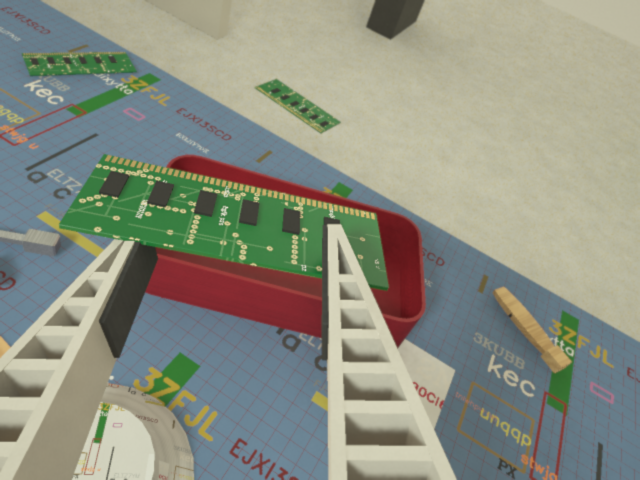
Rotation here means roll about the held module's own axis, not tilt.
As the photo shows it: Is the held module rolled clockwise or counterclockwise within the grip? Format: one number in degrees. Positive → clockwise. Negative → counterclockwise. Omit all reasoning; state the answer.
15
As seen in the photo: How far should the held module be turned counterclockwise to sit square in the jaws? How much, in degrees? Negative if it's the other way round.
15
